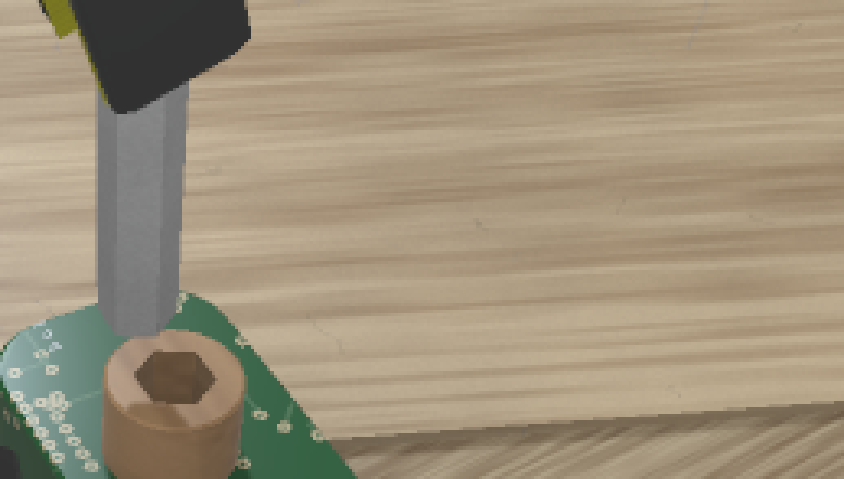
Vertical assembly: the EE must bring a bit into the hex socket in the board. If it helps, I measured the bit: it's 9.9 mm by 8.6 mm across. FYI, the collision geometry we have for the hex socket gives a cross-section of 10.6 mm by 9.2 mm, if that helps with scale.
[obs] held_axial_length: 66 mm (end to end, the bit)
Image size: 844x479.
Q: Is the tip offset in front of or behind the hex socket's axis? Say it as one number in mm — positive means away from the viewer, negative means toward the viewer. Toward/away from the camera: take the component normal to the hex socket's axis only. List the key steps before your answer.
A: Tip at (137, 311), hex socket at (174, 377)
Gap along the axis ≈ 9.5 mm
Pushed straight in, it lands at (134, 364)
Its miss has a component of 9.5 px away from the viewer
Scale that way ≈ 5.63 px/mm
Offset = 9.5 / 5.63 = 1.7 mm
Answer: 1.7

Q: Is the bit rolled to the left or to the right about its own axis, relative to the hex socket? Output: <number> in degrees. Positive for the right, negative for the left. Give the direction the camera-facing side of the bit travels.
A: 0

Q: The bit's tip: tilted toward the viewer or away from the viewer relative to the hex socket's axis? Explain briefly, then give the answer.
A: If it were straight, the bit would be seen about 46° from end-on
It's seen about 36° from end-on
Its upper end leans 46 - 36 = 10° toward the viewer, so its tip points away from the viewer
Answer: away

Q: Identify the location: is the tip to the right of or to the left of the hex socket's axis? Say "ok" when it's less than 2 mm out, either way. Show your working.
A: Tip at (137, 311), hex socket at (174, 377)
Gap along the axis ≈ 9.5 mm
Pushed straight in, it lands at (134, 364)
Its miss has a component of 41.4 px to the left
Scale that way ≈ 7.94 px/mm
Offset = 41.4 / 7.94 = 5.2 mm
Answer: left
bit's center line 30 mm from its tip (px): (140, 154)
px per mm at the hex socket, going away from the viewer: 5.7
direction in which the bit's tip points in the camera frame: [0.06, 0.60, 0.80]
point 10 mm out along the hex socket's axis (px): (179, 320)
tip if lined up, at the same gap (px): (179, 323)
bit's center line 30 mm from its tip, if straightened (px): (148, 120)
